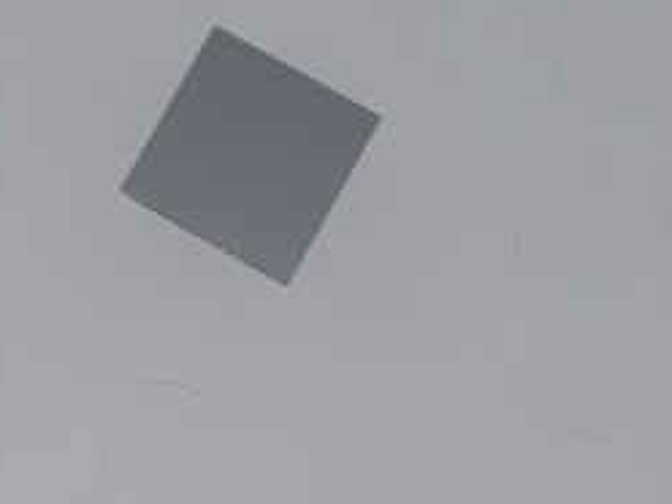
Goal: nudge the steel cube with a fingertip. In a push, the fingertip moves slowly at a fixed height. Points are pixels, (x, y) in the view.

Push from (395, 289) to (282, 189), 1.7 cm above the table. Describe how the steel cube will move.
It slides along with almost no turn.
